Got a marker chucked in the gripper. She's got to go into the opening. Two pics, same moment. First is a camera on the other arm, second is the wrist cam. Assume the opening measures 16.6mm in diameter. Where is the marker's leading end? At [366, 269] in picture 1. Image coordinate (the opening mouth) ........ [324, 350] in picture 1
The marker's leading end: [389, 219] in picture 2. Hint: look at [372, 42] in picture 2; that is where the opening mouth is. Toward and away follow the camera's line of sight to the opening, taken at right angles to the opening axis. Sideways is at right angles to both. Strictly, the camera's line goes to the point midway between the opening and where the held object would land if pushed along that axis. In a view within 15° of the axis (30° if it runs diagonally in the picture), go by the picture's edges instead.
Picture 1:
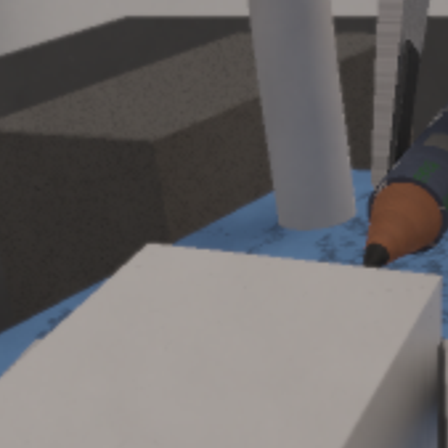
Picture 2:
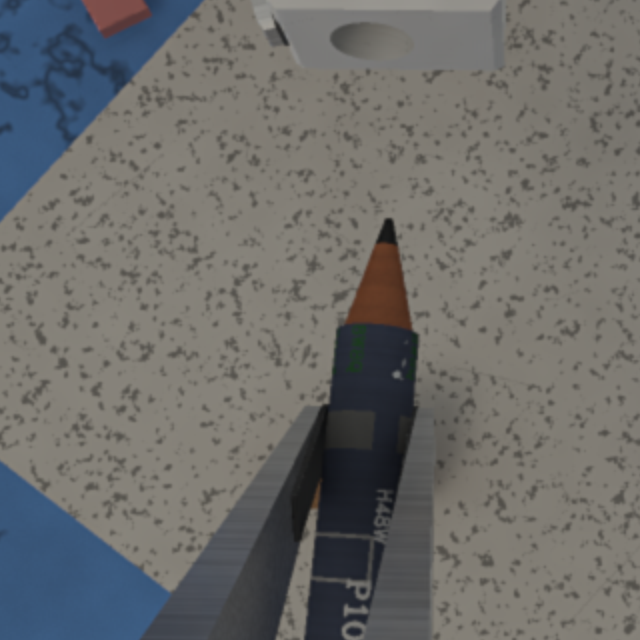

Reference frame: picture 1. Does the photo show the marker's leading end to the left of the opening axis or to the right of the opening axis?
Left
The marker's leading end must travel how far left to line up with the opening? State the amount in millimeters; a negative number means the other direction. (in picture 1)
-2.0
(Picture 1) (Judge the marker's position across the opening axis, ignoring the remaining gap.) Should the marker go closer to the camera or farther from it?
Closer
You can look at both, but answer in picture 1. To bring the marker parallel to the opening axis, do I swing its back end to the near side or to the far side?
Far side
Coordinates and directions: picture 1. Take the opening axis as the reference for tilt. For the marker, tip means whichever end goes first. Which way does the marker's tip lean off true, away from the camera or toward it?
Away
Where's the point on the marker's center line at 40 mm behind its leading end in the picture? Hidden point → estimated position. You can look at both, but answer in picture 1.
[433, 180]
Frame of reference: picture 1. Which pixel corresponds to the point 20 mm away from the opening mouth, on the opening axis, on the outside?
[364, 292]
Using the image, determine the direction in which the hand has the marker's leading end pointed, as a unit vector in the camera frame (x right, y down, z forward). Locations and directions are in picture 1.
[-0.29, 0.38, -0.88]
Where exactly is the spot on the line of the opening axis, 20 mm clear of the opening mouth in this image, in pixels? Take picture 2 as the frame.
[367, 137]
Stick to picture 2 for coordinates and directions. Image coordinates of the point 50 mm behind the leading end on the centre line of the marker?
[364, 477]
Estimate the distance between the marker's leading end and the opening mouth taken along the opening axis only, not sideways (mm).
35.4 mm
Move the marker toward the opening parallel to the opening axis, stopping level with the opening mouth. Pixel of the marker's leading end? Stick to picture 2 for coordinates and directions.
[396, 49]
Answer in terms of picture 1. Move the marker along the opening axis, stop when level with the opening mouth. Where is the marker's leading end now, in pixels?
[296, 366]
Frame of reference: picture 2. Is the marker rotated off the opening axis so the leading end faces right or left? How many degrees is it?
Right, 3°
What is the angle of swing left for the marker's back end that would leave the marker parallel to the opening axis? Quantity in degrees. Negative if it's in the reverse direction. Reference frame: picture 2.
-3
